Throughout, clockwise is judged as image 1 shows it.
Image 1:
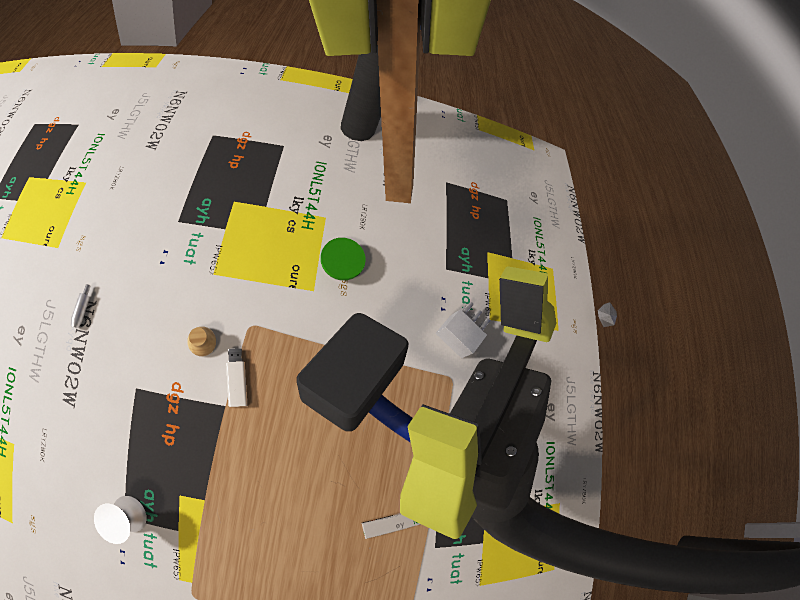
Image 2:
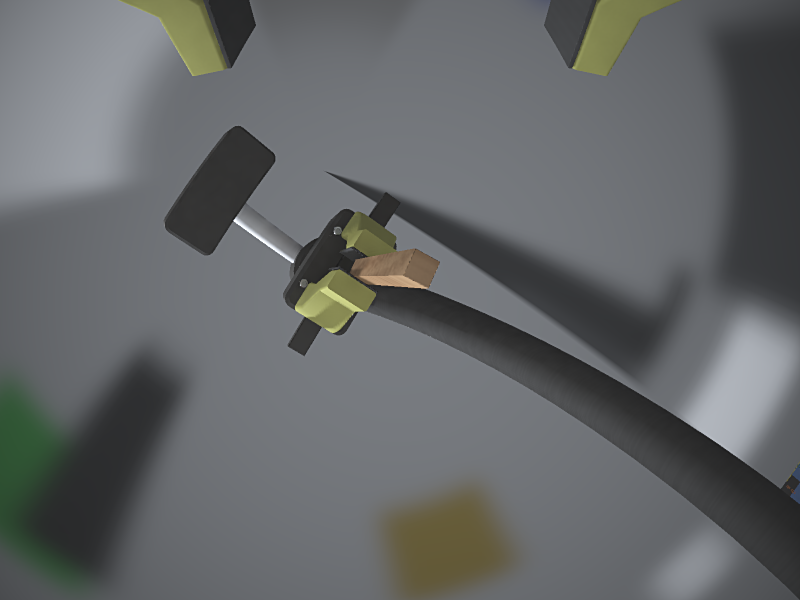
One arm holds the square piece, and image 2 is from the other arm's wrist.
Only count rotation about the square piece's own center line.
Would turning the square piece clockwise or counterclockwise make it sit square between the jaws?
counterclockwise
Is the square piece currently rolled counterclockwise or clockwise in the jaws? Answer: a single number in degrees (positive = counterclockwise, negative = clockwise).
-7
